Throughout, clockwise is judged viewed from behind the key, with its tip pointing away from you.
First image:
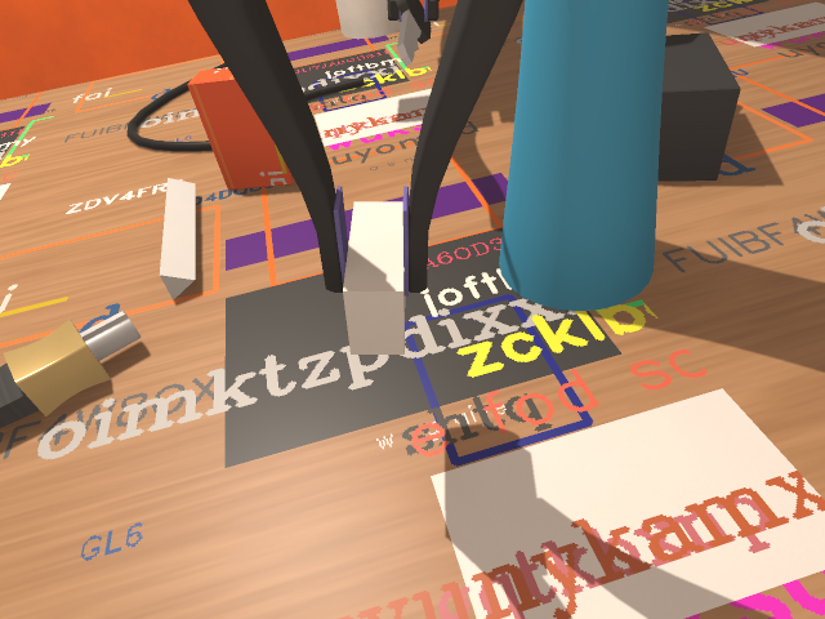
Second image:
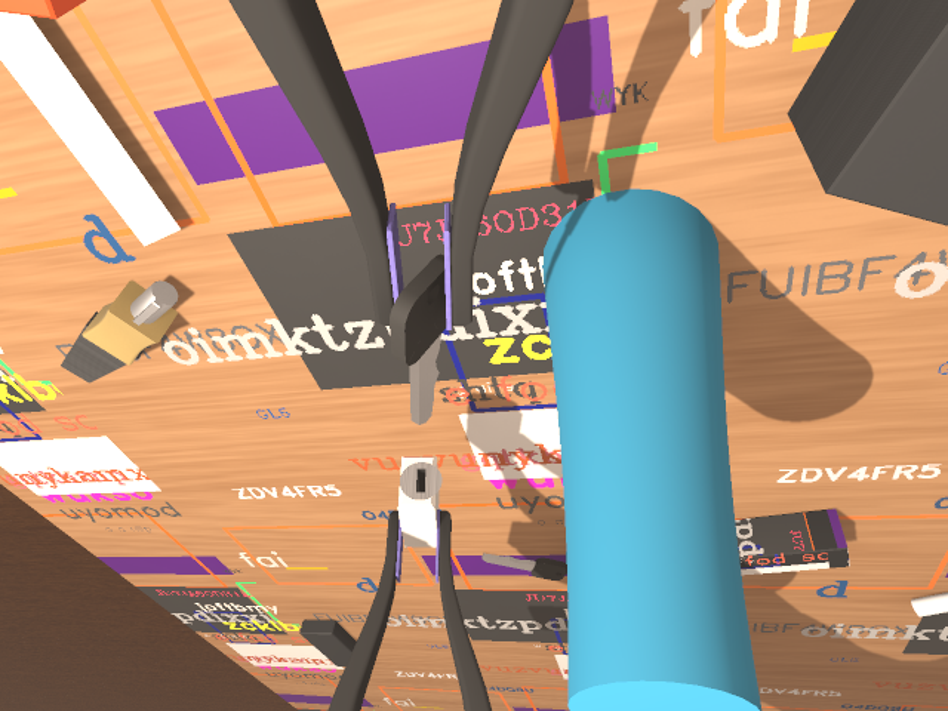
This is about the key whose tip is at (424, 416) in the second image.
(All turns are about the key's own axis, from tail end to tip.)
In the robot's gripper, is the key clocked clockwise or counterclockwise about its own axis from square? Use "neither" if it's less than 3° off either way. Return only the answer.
Clockwise
